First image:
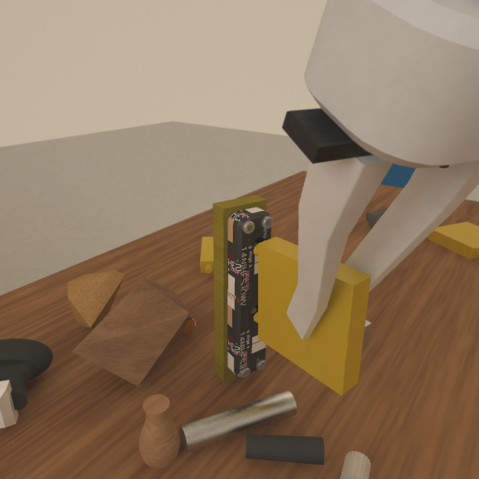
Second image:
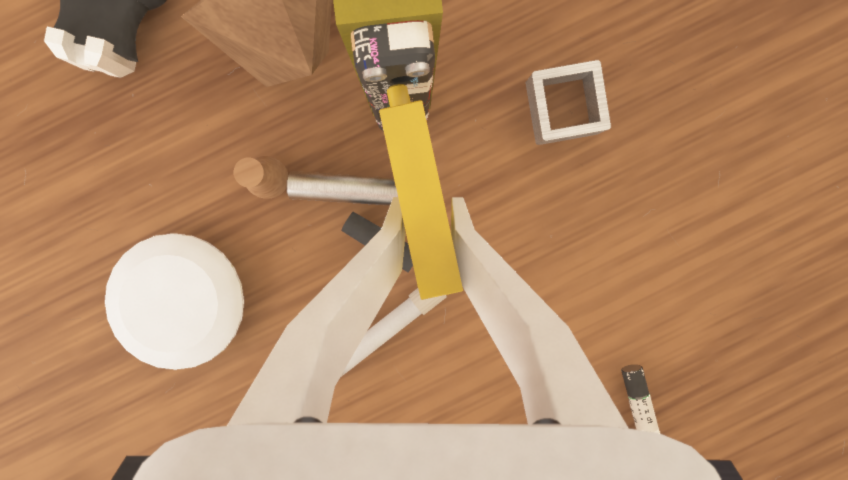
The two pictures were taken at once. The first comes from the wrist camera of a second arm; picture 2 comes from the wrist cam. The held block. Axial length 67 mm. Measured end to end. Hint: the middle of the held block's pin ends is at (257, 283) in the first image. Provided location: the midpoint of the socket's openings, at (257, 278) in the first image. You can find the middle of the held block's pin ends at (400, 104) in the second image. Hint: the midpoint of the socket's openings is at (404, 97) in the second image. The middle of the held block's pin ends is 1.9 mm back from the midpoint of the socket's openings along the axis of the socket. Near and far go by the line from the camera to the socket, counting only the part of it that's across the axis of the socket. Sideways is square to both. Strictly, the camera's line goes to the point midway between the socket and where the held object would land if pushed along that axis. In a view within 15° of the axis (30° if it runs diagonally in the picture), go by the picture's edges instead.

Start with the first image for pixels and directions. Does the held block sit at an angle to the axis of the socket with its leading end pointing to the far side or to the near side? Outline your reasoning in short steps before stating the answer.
If it were straight, the held block would be seen about 47° from end-on
It's seen about 50° from end-on
Its tail end leans 50 - 47 = 3° to the far side, so its leading end points to the near side
Answer: near side
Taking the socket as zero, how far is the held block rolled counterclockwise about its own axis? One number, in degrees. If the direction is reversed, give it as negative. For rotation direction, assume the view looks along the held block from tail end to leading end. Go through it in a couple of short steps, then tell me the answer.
Across its leading end, its midline runs from (257, 244) to (257, 320)
Matched to the socket, that would run from (257, 243) to (256, 320)
So it's rolled about 1° counterclockwise
Answer: 1
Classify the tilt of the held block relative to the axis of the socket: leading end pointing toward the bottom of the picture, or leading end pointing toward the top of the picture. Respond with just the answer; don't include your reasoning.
down
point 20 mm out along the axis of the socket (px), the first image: (280, 294)
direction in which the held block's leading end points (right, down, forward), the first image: [-0.64, -0.29, 0.71]
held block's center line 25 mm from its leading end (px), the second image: (415, 172)
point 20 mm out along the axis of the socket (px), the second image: (411, 153)
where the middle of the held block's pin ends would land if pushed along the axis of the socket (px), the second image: (399, 98)
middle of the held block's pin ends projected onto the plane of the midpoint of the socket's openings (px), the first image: (255, 282)
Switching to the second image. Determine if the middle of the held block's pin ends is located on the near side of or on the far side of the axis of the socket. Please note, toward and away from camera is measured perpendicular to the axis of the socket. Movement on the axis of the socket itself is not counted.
far side
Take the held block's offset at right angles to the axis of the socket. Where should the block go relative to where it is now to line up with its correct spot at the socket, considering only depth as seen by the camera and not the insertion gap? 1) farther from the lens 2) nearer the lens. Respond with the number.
2
